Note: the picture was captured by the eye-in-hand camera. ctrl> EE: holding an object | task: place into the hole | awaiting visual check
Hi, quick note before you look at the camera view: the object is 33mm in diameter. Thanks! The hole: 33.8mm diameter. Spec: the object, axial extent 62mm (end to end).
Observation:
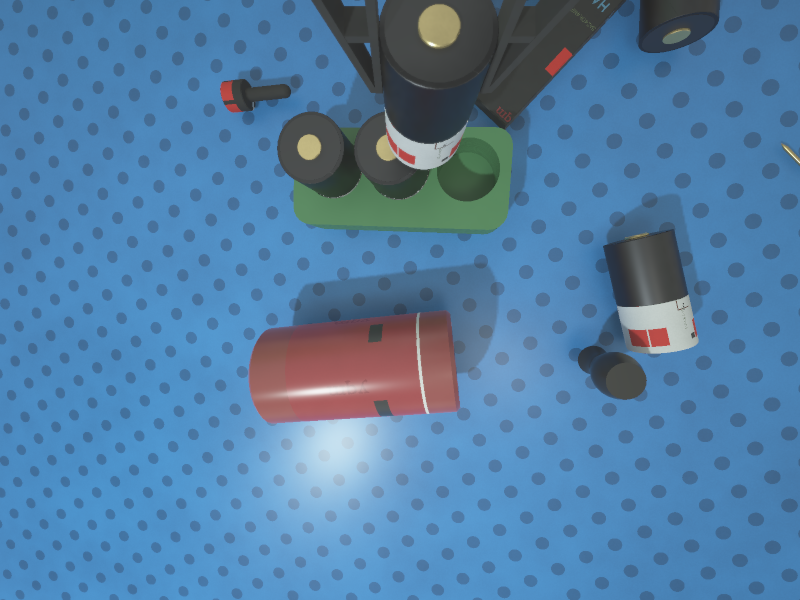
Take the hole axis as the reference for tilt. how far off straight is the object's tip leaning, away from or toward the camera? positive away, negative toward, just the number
-5°
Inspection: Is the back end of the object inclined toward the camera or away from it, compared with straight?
The back end is inclined 5° away from the camera.
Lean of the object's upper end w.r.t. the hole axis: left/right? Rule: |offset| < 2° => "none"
Right
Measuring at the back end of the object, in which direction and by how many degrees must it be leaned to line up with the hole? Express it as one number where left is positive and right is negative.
+8°
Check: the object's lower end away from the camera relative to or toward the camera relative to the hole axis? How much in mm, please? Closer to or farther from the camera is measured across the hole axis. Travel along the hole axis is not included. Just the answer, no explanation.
Away, 7.1 mm
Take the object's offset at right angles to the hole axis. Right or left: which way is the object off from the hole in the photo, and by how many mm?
Left, 21.3 mm
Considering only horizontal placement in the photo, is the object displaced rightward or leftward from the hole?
It's displaced leftward.
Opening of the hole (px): (468, 169)
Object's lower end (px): (423, 132)
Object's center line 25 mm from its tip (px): (428, 101)
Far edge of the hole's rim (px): (468, 137)
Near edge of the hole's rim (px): (467, 201)
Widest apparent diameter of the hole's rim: 65 px
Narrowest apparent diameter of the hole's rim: 62 px
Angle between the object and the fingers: 0°
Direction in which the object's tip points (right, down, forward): [0.00, 0.00, 1.00]
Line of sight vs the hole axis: 15°
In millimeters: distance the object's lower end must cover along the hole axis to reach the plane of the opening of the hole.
Can't tell exactly when looking along the axis: probably 23 to 45 mm. A side view would help.
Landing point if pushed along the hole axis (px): (428, 158)
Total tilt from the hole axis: 9°
